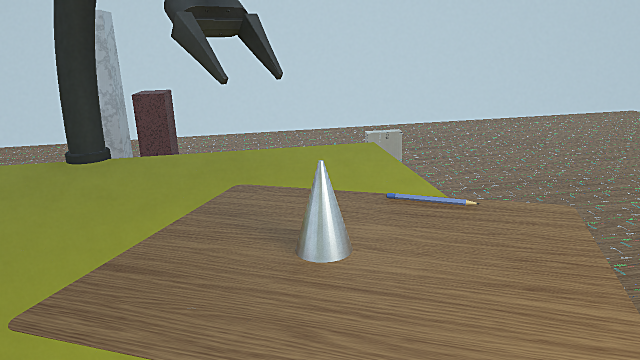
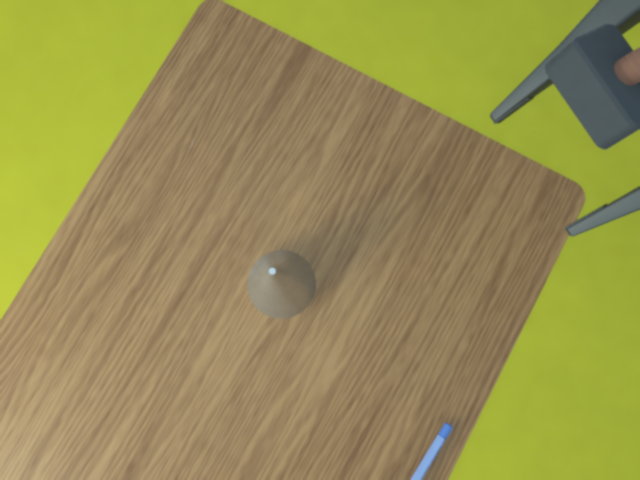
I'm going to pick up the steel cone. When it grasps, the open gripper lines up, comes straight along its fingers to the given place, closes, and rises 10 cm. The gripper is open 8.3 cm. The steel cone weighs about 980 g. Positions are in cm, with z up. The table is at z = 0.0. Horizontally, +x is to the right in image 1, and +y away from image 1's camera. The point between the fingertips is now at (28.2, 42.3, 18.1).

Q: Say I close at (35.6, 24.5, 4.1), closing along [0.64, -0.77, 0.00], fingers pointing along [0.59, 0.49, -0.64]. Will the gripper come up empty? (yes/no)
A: yes
